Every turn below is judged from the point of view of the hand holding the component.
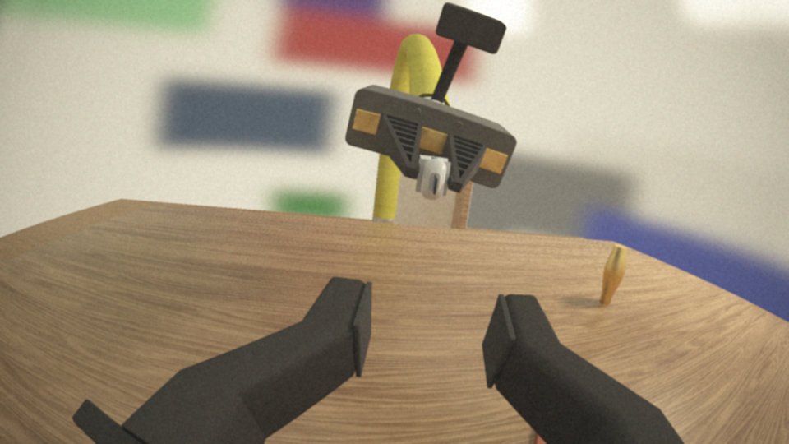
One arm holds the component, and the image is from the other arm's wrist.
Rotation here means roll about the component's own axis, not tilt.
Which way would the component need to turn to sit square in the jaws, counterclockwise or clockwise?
Counterclockwise

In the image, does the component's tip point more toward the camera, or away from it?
Toward
